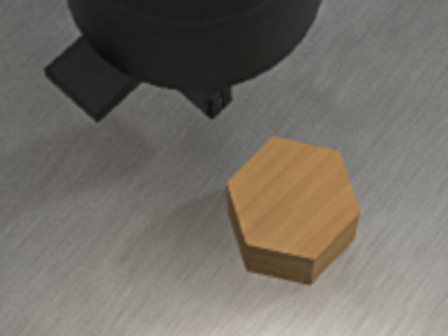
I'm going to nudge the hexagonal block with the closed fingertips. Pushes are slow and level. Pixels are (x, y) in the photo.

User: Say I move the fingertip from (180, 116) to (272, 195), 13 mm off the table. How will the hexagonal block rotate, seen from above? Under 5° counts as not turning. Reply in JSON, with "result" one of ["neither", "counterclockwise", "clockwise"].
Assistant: {"result": "neither"}
